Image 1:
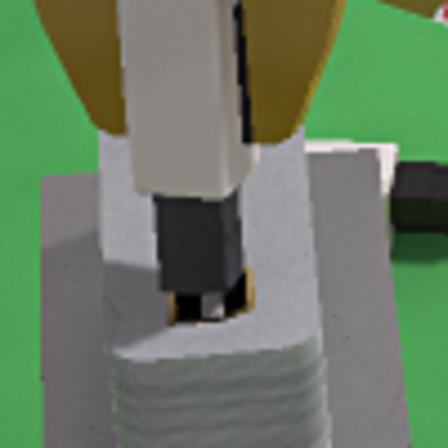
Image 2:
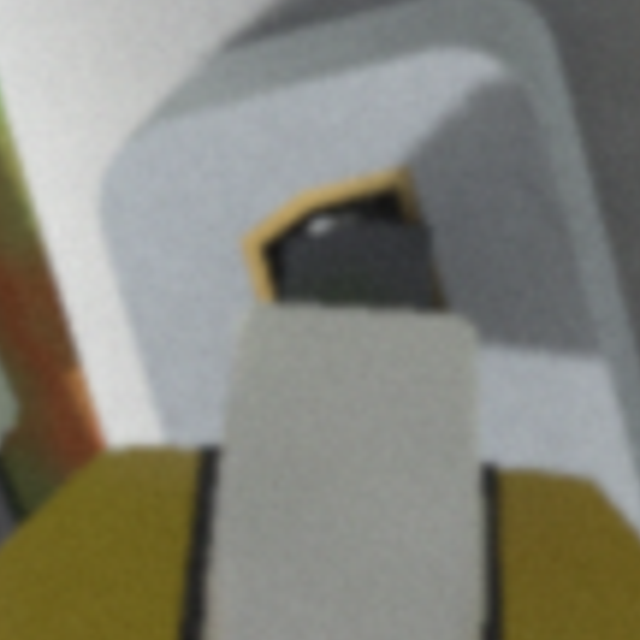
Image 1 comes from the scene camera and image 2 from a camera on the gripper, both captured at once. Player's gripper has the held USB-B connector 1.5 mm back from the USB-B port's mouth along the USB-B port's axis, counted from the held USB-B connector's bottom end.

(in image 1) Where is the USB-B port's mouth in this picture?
(211, 292)
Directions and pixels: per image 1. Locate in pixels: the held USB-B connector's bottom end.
(204, 281)
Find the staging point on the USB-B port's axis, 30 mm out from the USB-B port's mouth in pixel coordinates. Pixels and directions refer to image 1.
(189, 71)
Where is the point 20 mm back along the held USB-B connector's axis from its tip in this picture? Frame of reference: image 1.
(191, 108)
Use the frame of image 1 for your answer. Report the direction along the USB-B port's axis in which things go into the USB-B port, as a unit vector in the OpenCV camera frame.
[0.04, 0.83, 0.56]
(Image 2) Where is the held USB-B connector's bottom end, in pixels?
(355, 288)
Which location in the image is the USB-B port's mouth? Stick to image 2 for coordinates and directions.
(346, 281)
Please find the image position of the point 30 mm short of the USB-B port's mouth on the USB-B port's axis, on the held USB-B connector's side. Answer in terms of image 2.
(281, 434)
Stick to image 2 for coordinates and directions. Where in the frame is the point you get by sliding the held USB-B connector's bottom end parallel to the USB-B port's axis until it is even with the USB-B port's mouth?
(358, 282)
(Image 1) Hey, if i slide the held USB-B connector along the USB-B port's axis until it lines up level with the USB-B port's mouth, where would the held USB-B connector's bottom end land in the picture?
(205, 291)
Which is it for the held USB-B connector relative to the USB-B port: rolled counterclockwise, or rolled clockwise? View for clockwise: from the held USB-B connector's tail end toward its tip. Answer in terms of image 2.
clockwise
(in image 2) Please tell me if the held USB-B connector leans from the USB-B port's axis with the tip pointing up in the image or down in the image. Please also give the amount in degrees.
up, 16.4°
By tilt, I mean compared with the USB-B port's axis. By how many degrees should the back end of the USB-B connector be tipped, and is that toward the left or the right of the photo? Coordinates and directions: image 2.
3.9°, toward the left.
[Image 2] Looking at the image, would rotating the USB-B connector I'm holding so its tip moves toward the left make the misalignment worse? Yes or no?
Yes
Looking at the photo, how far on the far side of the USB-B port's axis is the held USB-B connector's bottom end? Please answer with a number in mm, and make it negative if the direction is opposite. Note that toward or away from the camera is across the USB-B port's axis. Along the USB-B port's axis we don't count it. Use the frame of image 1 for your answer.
0.2
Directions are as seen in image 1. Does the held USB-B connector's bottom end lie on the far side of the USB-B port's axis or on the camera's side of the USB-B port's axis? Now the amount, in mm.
far side, 0.2 mm
